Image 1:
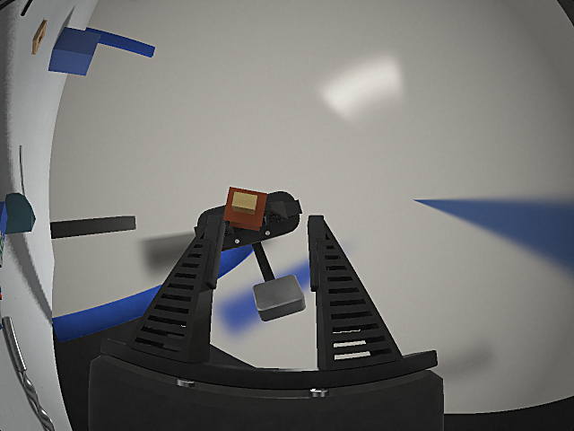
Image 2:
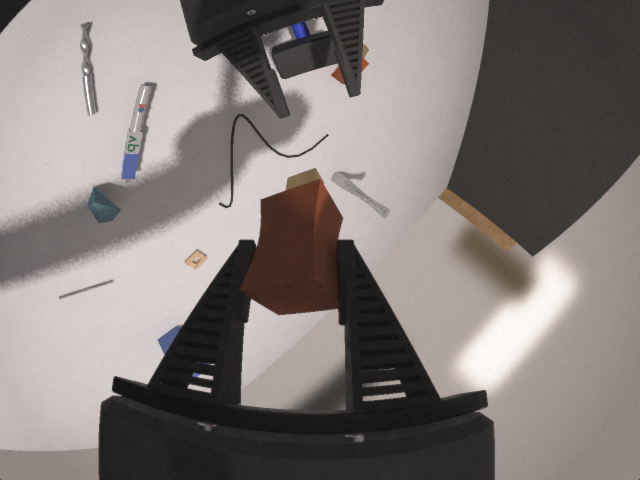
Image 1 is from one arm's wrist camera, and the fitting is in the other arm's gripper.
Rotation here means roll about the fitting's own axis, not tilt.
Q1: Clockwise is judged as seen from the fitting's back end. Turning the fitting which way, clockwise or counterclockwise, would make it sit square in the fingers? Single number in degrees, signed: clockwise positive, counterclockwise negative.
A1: 24.6
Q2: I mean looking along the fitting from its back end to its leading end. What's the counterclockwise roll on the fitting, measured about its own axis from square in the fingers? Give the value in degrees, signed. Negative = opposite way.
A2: 24.6
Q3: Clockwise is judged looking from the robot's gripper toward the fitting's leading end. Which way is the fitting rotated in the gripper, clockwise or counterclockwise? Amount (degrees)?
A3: counterclockwise, 24.6°
